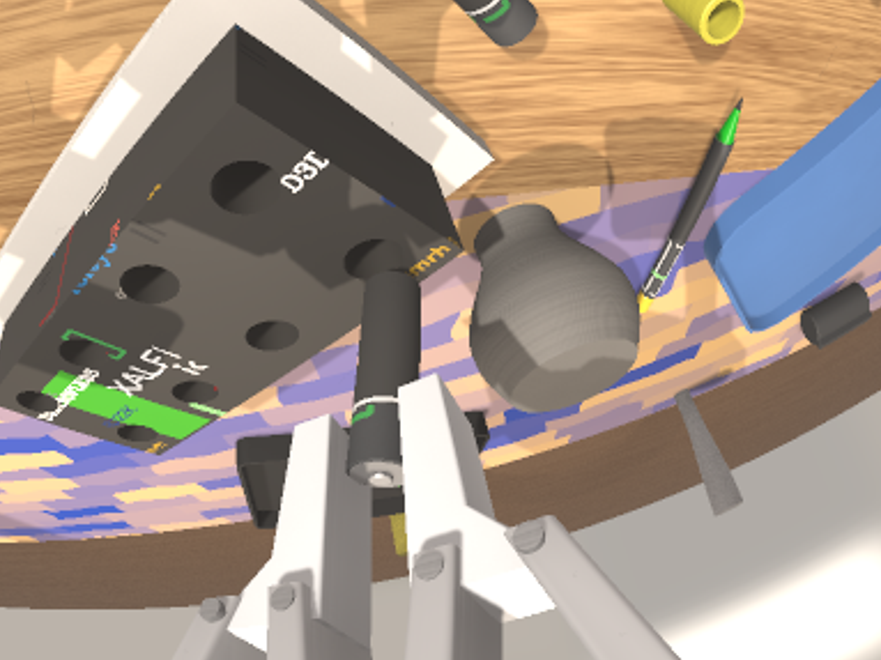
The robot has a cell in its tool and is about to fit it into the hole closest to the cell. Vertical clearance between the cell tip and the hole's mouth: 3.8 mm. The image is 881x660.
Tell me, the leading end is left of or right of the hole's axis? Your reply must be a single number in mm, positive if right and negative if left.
2.8
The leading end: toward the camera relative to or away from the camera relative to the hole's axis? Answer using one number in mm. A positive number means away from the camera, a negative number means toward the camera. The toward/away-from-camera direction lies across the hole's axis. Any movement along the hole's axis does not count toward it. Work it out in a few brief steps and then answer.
Leading end at (392, 289), hole at (374, 259)
Gap along the axis ≈ 3.8 mm
Pushed straight in, it lands at (389, 277)
Its miss has a component of 21.1 px away from the camera
Scale that way ≈ 2.5 px/mm
Offset = 21.1 / 2.5 = 8.4 mm
So: 8.4
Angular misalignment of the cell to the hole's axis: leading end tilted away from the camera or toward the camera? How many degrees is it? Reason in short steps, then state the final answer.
If it were straight, the cell would be seen about 54° from end-on
It's seen about 49° from end-on
Its tail end leans 54 - 49 = 5° toward the camera, so its leading end points away from the camera
So: away, 5 deg
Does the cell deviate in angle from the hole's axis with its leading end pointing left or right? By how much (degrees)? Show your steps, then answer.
Leading end at (392, 289)
50 mm back along its center line: (380, 475)
If it were straight, that would be at (437, 477)
The difference has a component of 54.3 px left
At about 4.94 px/mm, that's 54.3 / 4.94 = 11.0 mm
Its tail end leans asin(11.0 / 50) = 13° that way, so its leading end points right
So: right, 13 deg
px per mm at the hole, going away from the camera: 2.6
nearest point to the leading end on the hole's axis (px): (376, 271)
